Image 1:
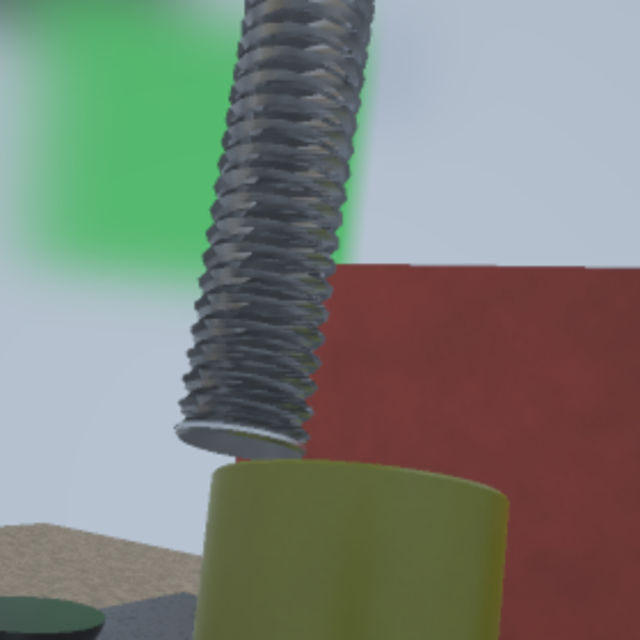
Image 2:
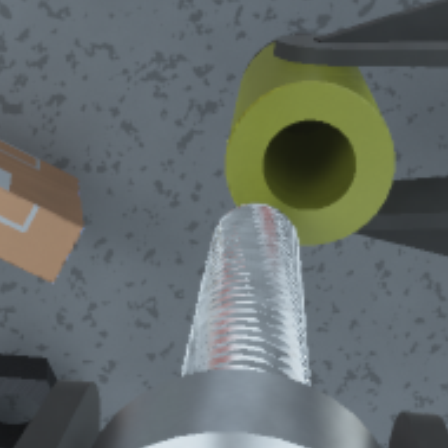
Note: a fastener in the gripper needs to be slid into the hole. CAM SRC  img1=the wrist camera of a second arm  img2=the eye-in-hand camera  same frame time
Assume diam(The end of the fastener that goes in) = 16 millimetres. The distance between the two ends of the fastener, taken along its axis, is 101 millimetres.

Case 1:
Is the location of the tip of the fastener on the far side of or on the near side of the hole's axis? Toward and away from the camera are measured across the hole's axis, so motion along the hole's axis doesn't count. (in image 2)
far side
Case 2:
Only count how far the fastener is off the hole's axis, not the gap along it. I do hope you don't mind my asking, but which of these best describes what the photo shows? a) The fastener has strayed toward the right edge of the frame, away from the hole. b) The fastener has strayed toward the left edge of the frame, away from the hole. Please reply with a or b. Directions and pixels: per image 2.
b
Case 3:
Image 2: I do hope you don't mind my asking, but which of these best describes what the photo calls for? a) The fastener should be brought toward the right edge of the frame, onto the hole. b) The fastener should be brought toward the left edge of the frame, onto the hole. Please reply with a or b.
a
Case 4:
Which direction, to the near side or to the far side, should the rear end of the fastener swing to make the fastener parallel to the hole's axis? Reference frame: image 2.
far side
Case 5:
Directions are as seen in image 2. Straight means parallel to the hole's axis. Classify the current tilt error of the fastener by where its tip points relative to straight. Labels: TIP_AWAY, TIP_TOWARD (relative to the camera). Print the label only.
TIP_AWAY
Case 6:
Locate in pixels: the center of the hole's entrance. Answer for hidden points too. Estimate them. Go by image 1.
[358, 488]
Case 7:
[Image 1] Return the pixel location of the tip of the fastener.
[240, 447]
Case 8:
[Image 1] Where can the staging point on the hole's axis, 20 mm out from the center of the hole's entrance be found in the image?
[376, 303]
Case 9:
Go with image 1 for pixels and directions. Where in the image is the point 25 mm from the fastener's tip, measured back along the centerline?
[272, 240]
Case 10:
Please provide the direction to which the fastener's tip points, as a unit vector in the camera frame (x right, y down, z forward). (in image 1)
[-0.15, 0.98, -0.11]
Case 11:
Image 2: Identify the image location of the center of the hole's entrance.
[309, 165]
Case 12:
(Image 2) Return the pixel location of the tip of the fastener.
[254, 243]
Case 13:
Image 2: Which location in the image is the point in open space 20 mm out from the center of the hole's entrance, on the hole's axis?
[312, 197]
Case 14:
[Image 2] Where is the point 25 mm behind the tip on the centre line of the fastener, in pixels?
[251, 289]
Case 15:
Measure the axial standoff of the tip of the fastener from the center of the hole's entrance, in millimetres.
4.7
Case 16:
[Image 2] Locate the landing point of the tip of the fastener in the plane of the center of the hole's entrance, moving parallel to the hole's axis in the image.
[255, 234]
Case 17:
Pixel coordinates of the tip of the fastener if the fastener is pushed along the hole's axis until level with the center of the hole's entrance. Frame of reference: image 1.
[235, 487]
